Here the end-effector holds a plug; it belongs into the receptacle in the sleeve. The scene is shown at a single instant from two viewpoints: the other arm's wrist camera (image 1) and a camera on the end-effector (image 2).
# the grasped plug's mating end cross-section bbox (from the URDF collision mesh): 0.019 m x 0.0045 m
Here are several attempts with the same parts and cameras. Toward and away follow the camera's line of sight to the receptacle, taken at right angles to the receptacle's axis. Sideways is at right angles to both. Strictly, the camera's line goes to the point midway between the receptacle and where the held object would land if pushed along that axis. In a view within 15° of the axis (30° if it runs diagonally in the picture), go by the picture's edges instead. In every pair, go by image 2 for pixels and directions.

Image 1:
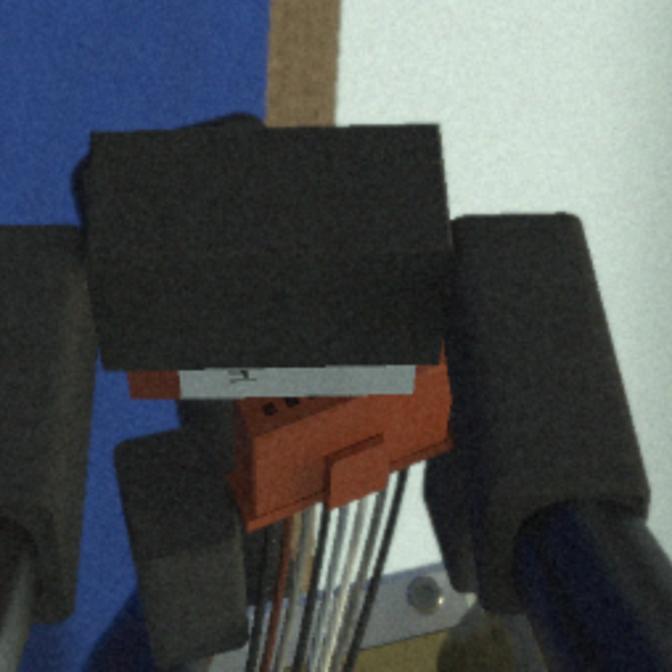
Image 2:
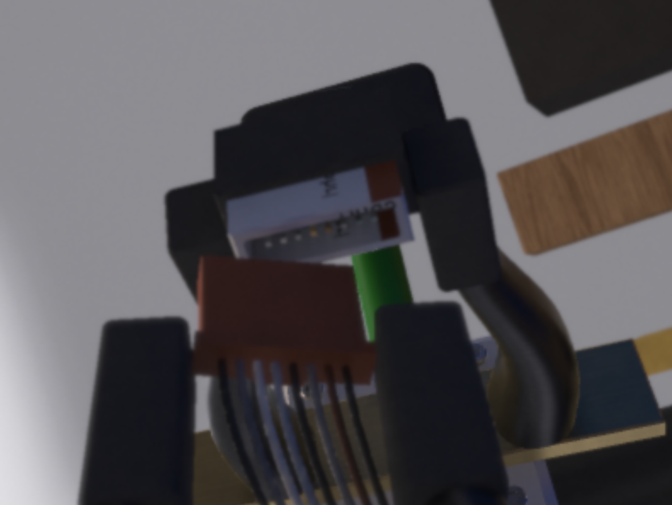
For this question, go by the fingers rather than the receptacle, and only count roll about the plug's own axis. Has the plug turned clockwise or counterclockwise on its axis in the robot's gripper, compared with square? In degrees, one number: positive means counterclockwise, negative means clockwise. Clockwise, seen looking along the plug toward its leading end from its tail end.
-10
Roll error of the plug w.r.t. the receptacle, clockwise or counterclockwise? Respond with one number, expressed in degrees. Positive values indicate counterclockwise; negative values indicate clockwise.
-22
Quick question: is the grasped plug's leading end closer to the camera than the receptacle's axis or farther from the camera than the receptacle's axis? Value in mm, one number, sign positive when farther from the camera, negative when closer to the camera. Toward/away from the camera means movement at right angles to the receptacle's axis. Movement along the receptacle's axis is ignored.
1
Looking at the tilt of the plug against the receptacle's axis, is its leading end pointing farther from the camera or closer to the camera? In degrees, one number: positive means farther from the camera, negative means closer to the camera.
0

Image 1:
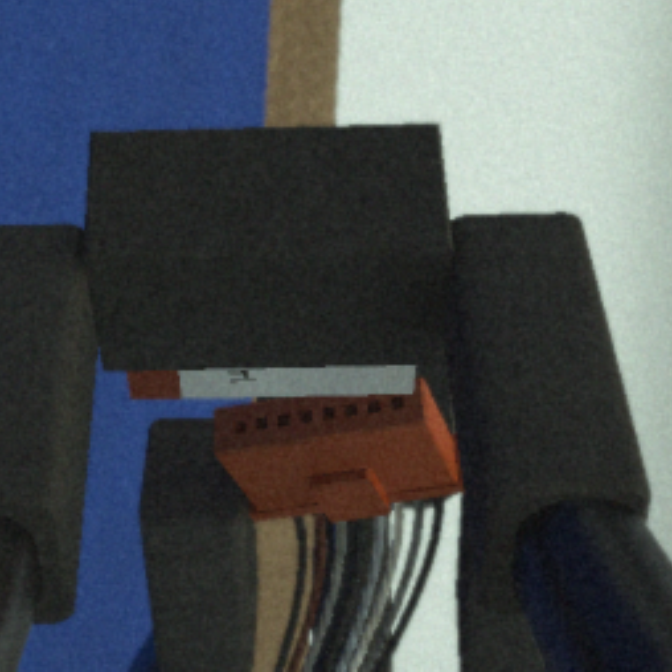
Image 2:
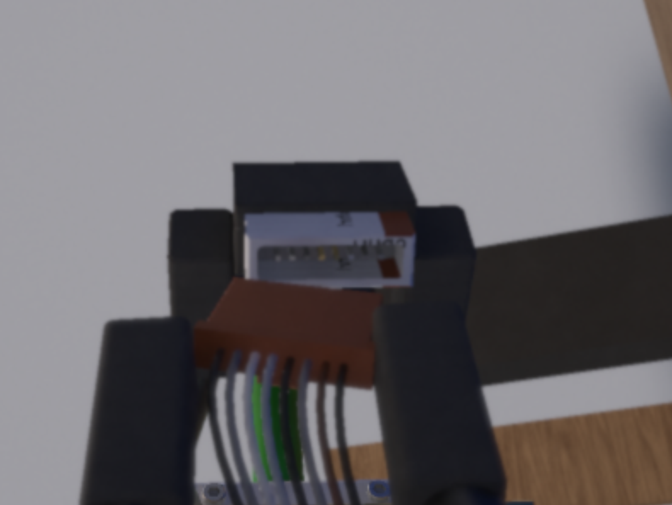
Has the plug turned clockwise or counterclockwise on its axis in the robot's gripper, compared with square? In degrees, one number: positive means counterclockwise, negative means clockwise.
-5
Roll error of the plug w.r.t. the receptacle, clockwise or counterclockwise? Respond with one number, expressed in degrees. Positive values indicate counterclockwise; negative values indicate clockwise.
-1
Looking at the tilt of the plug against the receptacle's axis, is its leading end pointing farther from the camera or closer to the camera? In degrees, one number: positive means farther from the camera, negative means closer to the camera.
7

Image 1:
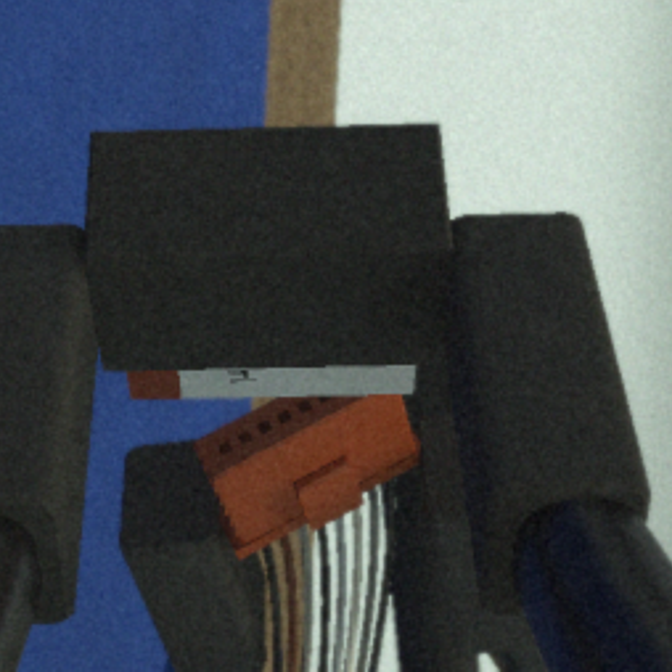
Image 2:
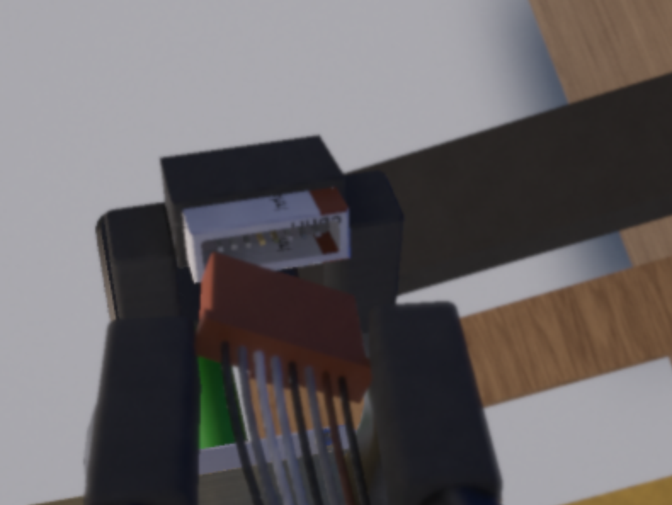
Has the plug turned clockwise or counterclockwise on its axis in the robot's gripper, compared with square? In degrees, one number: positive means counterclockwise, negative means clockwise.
-24
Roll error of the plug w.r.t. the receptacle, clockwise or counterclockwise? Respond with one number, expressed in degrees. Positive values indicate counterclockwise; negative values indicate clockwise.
-24
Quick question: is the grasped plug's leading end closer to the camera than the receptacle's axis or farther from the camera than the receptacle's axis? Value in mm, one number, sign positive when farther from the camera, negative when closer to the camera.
-3

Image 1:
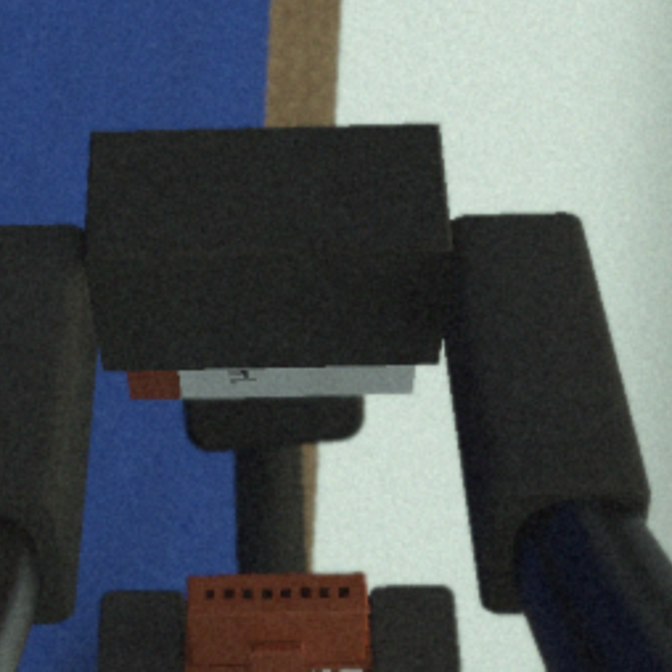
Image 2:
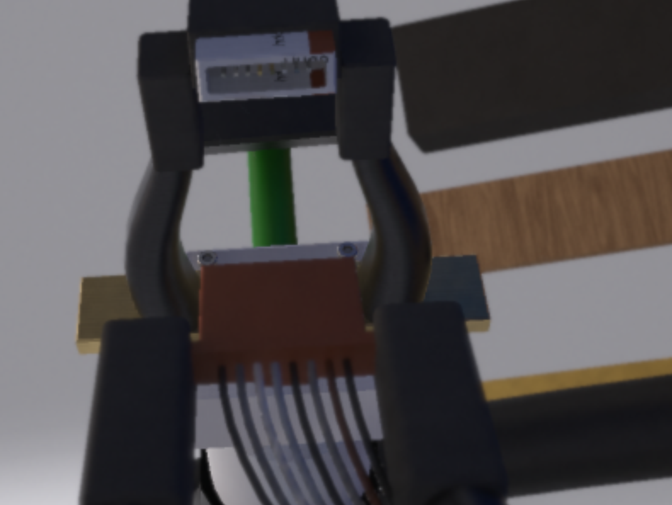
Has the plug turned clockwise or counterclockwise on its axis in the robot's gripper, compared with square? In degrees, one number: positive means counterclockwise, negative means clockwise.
0
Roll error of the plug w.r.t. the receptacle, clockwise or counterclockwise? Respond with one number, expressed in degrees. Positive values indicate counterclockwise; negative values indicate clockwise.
0
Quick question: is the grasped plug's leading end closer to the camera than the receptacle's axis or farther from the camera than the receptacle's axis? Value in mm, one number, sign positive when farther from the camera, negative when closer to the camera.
0
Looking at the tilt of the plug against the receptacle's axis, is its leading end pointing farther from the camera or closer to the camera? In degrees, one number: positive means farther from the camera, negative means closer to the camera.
0

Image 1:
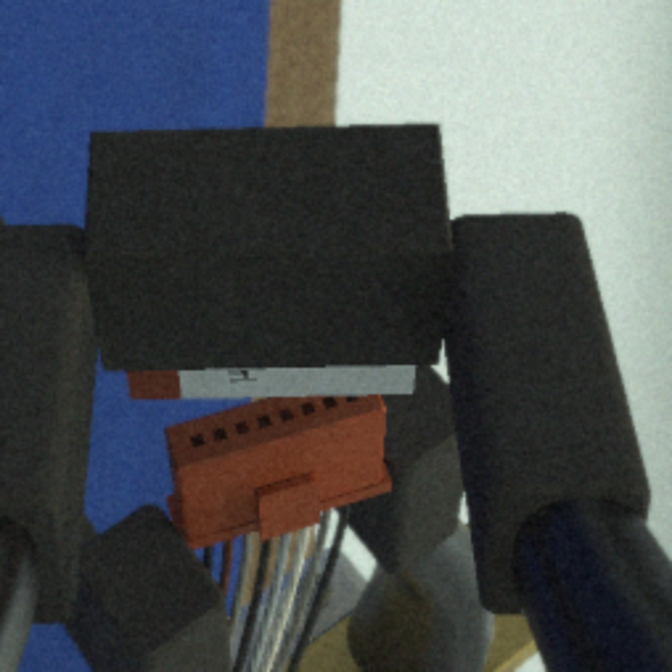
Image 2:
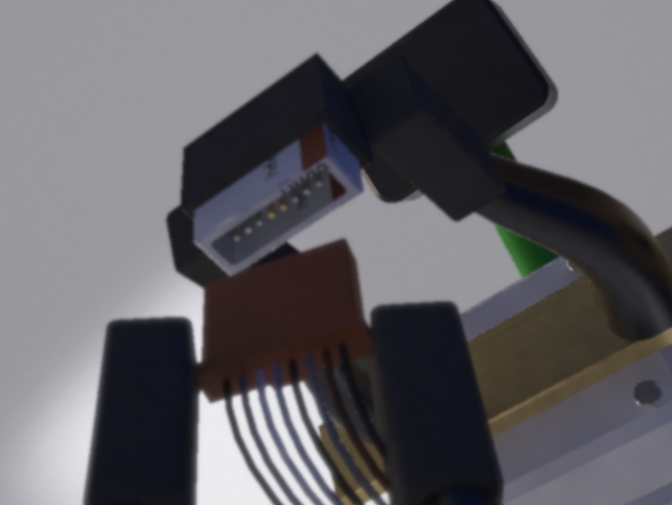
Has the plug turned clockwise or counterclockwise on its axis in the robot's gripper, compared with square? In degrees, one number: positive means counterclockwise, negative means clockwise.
20
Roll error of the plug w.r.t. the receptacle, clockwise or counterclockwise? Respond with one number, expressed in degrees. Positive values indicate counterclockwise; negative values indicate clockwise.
-16
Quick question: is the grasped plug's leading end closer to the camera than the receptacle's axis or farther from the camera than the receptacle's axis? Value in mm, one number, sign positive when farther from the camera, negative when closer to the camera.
0
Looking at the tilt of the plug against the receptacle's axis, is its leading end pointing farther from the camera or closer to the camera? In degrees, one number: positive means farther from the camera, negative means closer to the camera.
0

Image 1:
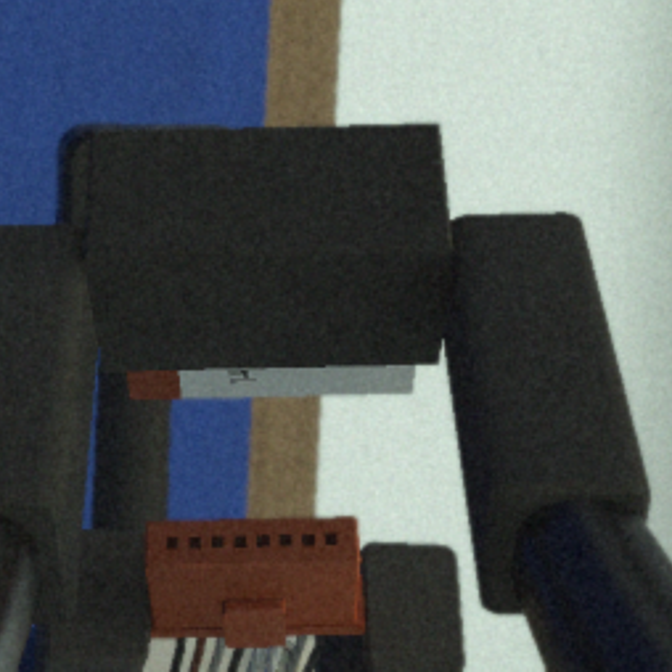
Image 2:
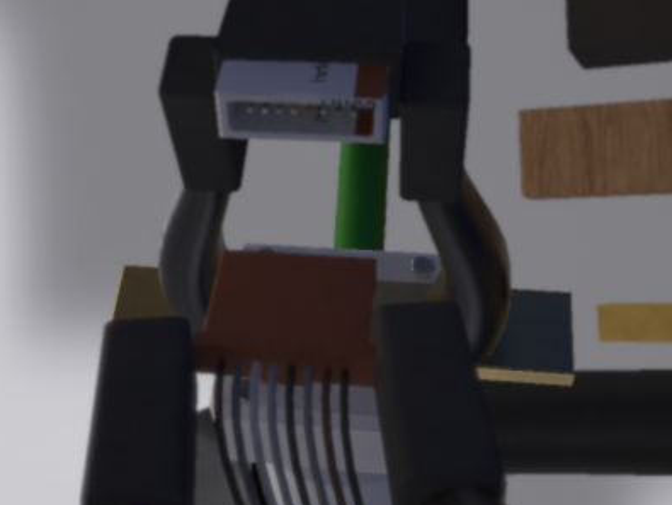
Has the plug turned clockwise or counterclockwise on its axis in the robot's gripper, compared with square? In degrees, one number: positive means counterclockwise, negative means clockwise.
0
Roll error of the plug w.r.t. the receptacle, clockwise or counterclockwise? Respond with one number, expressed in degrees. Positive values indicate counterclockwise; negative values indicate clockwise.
0
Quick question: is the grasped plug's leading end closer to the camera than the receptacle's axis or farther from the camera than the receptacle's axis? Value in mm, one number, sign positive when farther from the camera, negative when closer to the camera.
7
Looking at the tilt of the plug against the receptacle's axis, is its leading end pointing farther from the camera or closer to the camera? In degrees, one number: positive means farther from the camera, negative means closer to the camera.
0
